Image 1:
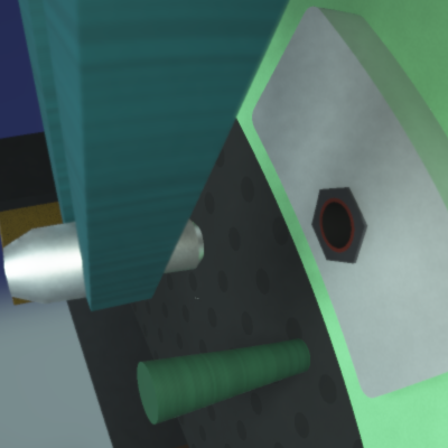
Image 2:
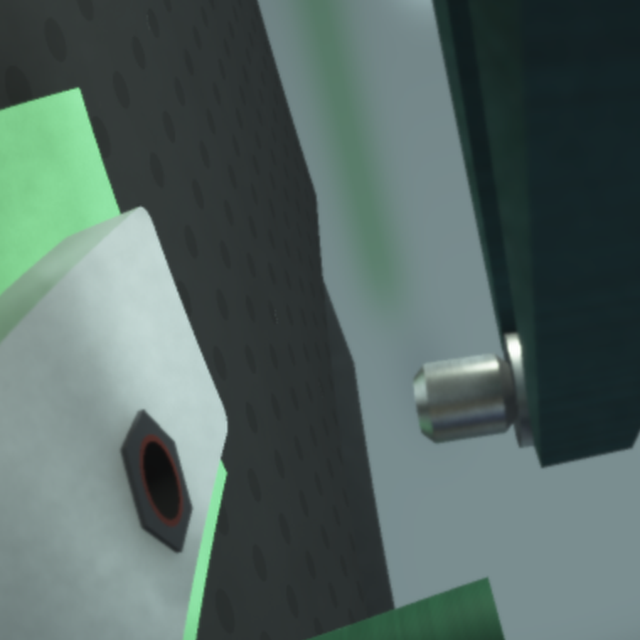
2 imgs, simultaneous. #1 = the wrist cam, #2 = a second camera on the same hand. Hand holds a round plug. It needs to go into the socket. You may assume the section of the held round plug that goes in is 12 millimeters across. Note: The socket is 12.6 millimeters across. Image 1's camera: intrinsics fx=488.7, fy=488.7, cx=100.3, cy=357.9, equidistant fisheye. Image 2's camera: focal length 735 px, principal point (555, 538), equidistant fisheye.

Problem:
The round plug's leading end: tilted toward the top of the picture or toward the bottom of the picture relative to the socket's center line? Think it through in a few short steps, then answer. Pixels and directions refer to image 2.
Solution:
Leading end at (417, 405)
10 mm back along its center line: (485, 395)
If it were straight, that would be at (483, 389)
The difference has a component of 6.5 px toward the bottom of the picture
At about 6.75 px/mm, that's 6.5 / 6.75 = 1.0 mm
Its tail end leans asin(1.0 / 10) = 6° that way, so its leading end points toward the top of the picture
Answer: Up
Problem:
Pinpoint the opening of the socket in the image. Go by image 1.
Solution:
(336, 225)
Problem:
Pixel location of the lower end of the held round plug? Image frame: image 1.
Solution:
(197, 242)
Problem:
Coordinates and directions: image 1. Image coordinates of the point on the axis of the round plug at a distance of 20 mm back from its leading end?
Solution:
(113, 254)
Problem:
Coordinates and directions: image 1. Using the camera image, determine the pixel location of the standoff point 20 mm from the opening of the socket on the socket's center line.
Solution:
(275, 232)
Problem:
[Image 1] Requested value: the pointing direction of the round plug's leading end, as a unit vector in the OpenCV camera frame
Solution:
[0.98, -0.17, 0.08]
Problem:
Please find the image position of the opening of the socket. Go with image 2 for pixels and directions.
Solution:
(161, 480)
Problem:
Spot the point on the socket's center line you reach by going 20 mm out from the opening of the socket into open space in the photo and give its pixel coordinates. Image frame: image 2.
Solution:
(278, 444)
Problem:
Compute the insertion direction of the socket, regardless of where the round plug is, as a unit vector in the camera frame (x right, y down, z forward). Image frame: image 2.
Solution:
[-0.96, 0.25, -0.09]
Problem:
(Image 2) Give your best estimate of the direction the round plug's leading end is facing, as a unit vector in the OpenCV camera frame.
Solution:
[-0.98, 0.16, -0.10]
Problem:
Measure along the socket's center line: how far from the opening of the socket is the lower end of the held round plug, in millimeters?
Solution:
41.7 mm
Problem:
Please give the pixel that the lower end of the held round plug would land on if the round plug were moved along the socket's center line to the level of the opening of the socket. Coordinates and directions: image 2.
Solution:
(161, 480)
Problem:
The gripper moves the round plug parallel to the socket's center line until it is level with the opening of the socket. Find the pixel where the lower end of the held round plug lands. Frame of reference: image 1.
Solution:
(336, 225)
